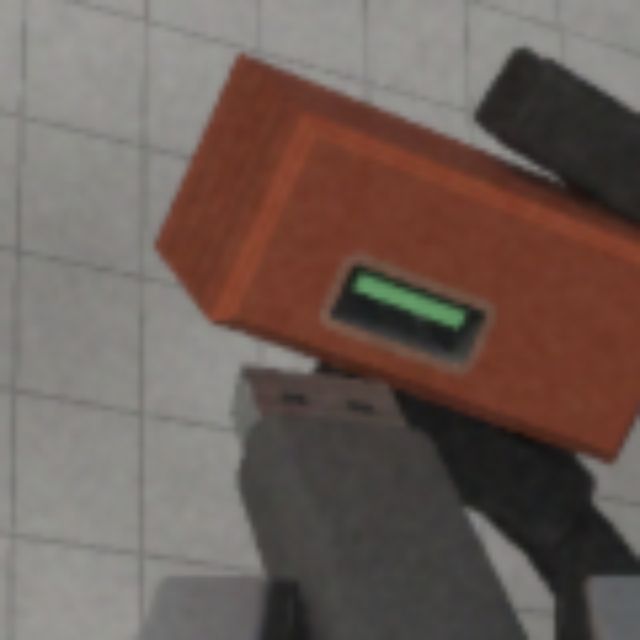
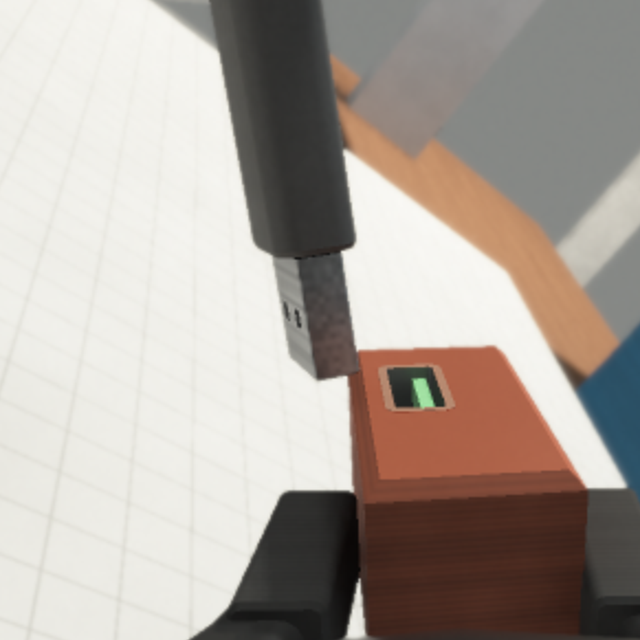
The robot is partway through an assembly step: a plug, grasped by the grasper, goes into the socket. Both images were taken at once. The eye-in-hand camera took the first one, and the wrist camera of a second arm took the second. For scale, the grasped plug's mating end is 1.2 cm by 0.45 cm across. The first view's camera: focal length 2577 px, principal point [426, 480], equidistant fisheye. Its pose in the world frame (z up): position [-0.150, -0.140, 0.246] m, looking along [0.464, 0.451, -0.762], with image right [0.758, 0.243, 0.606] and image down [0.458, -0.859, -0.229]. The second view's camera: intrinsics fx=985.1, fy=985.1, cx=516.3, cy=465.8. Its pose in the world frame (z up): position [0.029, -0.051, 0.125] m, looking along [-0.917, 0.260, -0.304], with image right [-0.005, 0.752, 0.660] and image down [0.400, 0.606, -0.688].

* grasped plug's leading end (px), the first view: [308, 398]
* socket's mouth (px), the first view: [409, 315]
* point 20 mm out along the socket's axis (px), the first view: [494, 403]
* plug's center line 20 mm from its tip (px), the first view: [355, 514]
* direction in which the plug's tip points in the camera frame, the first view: [-0.21, -0.44, 0.87]
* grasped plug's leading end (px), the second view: [323, 365]
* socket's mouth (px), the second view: [414, 386]
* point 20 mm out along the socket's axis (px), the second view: [411, 179]
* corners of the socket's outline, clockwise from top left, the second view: [385, 368], [431, 366], [446, 406], [395, 409]
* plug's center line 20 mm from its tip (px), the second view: [290, 162]
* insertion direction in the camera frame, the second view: [-0.03, 0.92, 0.40]
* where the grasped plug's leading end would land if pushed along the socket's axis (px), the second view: [323, 373]
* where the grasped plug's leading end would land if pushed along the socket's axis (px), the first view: [306, 394]
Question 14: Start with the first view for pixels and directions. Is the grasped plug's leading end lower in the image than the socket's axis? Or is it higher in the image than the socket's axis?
lower
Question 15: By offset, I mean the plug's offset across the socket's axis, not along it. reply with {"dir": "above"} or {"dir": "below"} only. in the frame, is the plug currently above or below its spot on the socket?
{"dir": "below"}
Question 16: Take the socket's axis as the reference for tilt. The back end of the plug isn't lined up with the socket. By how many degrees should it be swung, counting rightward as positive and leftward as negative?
+6°
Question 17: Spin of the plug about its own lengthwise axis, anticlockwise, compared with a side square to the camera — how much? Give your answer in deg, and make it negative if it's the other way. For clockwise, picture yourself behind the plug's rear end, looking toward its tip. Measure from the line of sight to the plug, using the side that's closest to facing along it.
-32
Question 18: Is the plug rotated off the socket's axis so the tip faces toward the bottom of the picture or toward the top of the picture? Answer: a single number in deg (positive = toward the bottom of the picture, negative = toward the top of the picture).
-4
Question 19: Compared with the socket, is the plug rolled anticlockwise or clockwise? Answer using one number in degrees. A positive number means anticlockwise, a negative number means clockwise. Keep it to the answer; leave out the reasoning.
14
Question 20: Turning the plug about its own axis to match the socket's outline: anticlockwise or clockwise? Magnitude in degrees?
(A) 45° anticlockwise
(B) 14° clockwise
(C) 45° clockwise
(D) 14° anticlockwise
B
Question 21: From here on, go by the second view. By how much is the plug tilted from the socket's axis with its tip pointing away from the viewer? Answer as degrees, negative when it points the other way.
-4
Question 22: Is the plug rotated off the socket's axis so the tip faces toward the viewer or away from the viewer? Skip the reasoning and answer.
toward
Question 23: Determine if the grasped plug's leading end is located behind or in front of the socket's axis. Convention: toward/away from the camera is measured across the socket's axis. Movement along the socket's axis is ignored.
behind
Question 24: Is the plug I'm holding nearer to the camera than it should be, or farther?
It's farther than it should be.
